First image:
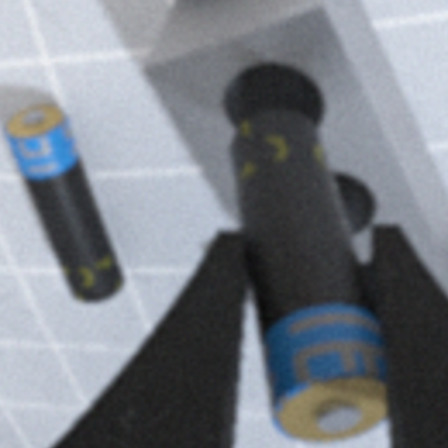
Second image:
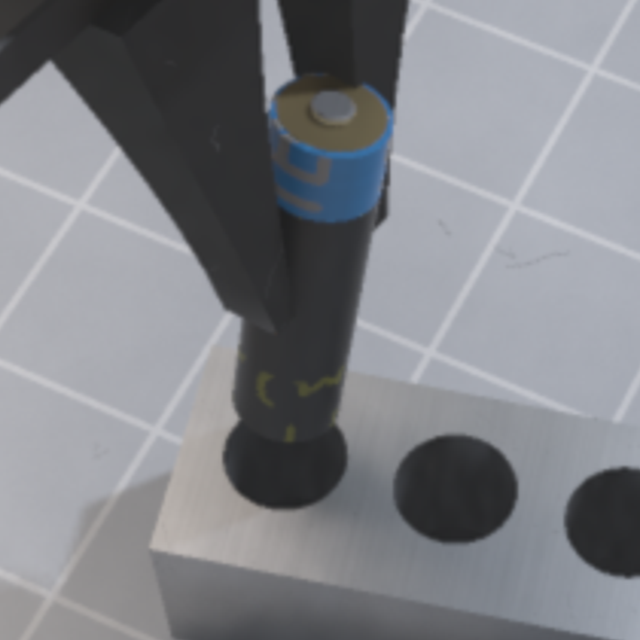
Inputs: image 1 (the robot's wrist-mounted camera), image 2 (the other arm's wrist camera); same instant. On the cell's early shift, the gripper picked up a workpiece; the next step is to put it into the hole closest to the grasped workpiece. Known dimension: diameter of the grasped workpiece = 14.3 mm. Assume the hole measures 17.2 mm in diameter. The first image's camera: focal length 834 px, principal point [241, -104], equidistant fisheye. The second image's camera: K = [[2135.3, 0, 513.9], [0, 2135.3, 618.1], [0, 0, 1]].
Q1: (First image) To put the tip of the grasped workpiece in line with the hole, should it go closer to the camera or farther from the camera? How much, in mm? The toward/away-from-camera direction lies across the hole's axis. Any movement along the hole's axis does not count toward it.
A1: 0.5 mm farther
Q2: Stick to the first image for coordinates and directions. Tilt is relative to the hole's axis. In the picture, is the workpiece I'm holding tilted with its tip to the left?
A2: Yes
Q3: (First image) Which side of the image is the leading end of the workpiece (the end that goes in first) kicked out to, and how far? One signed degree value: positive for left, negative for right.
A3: 14°
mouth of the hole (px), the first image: [273, 106]
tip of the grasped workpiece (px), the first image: [275, 146]
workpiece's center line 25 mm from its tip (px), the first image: [301, 259]
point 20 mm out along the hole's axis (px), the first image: [258, 181]
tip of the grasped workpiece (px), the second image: [285, 403]
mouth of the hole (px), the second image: [285, 455]
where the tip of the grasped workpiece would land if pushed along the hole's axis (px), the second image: [290, 446]
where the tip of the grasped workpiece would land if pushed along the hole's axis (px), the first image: [282, 105]
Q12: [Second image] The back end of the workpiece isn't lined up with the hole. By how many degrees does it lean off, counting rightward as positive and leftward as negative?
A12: +10°
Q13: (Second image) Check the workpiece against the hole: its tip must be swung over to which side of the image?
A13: Right
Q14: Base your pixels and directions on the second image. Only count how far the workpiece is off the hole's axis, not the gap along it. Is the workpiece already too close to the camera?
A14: No
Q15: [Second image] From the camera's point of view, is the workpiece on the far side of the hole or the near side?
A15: The far side
